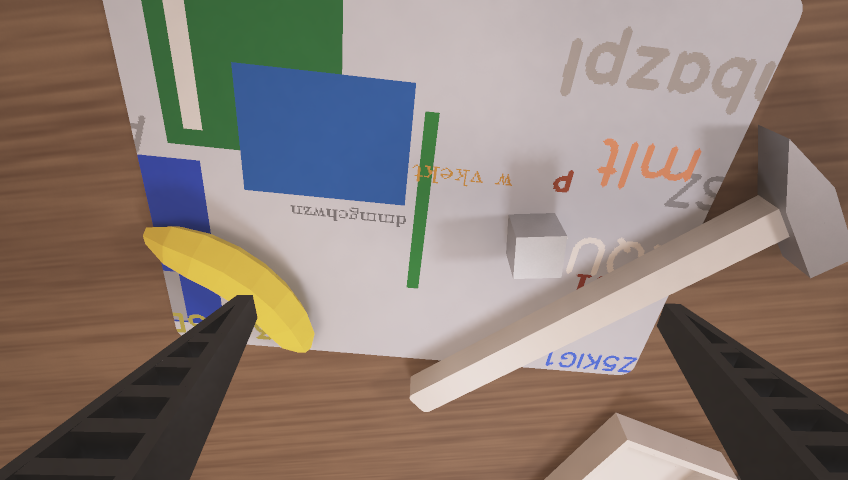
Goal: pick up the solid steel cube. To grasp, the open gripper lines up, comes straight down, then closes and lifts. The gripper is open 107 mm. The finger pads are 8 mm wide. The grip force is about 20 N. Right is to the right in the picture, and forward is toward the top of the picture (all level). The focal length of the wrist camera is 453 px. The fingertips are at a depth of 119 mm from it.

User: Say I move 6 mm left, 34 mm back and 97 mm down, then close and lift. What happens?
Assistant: A finger hits the solid steel cube on the way in.
